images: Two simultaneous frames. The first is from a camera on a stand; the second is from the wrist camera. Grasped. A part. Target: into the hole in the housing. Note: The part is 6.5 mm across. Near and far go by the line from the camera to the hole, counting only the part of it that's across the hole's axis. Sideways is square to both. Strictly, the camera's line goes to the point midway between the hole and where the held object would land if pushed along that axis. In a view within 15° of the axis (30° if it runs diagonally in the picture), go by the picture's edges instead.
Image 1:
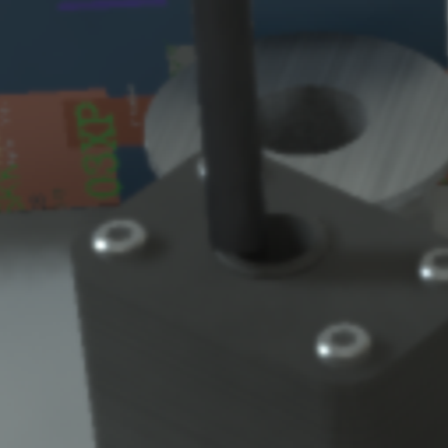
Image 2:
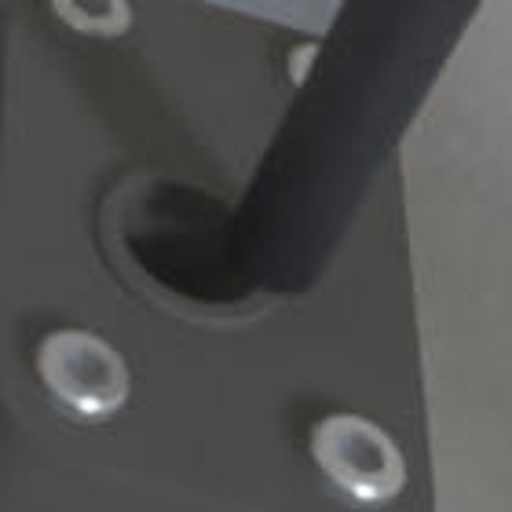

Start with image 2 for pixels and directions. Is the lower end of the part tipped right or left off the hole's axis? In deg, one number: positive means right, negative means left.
4
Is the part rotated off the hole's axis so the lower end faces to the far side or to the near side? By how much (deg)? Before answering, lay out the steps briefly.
If it were straight, the part would be seen about 46° from end-on
It's seen about 38° from end-on
Its back end leans 46 - 38 = 8° to the near side, so its lower end points to the far side
So: 8 degrees to the far side
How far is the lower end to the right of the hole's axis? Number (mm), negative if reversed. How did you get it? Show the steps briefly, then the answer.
Lower end at [273, 251], hole at [192, 242]
Gap along the axis ≈ 2.1 mm
Pushed straight in, it lands at [260, 270]
Its miss has a component of 72.0 px right
Scale that way ≈ 16.28 px/mm
Offset = 72.0 / 16.28 = 4.4 mm
So: 4.4
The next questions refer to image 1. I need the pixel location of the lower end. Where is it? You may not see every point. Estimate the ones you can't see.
[238, 240]
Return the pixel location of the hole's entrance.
[271, 238]
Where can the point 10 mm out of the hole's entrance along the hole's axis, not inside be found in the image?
[265, 166]
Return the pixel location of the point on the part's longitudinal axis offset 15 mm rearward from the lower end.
[229, 120]
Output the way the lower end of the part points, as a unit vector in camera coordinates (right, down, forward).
[-0.01, 0.86, 0.50]
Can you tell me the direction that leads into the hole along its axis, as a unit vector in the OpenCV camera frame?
[-0.02, 0.77, 0.64]
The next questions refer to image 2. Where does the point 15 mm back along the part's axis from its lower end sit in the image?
[344, 121]
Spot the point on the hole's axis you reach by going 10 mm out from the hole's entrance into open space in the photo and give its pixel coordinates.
[254, 151]
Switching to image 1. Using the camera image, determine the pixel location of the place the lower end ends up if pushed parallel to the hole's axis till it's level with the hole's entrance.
[240, 256]
